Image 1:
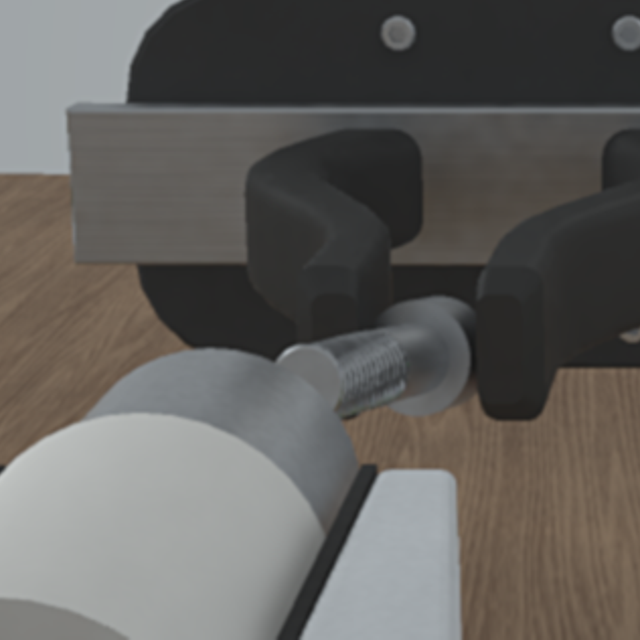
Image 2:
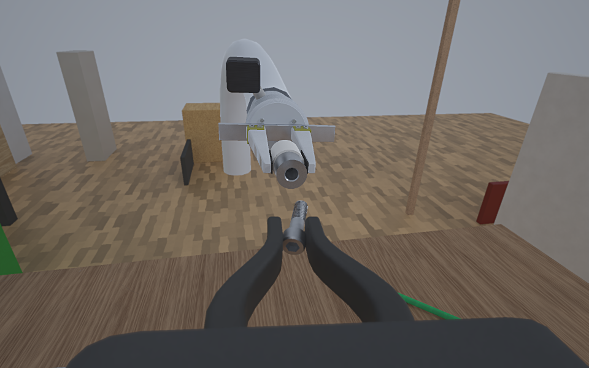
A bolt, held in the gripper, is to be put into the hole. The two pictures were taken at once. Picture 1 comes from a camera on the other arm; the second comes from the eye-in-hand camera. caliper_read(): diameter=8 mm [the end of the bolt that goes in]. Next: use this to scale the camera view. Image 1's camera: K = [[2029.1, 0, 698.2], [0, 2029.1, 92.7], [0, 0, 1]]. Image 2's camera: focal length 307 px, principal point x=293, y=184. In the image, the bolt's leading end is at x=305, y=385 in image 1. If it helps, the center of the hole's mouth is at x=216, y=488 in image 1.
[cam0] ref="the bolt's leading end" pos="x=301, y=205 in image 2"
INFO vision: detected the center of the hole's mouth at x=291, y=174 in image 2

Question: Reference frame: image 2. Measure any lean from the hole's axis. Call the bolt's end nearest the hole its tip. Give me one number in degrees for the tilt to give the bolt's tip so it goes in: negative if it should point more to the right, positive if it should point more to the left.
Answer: +18.2°

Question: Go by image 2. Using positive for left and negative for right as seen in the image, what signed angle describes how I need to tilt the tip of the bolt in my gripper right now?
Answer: 18.2°

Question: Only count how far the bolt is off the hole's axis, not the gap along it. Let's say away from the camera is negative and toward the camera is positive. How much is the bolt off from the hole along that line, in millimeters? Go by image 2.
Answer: -4.4 mm

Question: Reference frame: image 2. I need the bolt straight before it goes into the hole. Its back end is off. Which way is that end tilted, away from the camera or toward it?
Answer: Away from the camera.
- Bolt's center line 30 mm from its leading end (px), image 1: x=427, y=355
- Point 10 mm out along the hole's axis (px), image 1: x=244, y=444
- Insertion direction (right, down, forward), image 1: [0.01, 0.16, -0.99]
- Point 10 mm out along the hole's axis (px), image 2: x=293, y=179
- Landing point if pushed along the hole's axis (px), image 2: x=292, y=180
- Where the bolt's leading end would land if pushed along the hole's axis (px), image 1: x=209, y=544

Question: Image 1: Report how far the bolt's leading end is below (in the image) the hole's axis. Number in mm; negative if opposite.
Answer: 4.4
